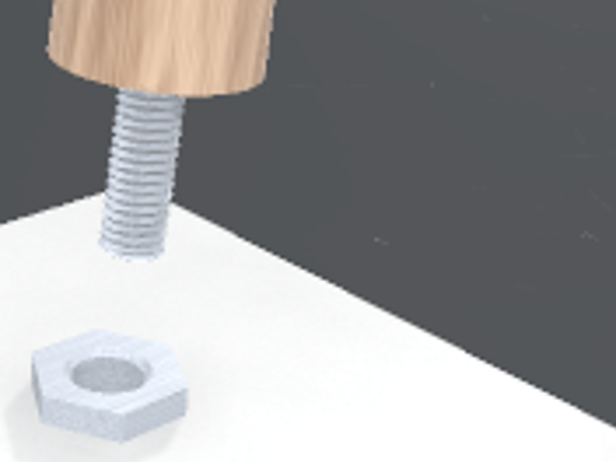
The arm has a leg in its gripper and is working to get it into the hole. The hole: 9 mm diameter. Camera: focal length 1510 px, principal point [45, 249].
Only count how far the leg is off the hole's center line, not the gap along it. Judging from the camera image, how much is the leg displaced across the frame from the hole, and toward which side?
2.1 mm toward the right

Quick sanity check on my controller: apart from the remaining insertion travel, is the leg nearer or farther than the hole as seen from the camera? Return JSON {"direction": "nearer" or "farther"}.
{"direction": "farther"}

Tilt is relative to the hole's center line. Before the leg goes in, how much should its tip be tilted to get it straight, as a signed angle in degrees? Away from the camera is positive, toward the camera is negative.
+3°

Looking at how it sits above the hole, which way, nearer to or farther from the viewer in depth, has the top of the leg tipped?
Away from the viewer

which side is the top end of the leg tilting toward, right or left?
right

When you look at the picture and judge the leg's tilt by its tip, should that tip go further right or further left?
The tip should go further right.
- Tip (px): [131, 248]
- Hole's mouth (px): [108, 369]
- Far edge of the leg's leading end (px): [131, 236]
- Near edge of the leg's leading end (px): [131, 261]
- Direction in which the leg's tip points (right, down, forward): [-0.10, 0.91, 0.40]
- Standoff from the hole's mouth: 14.8 mm
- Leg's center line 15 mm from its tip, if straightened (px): [137, 131]
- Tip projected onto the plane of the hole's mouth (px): [125, 356]
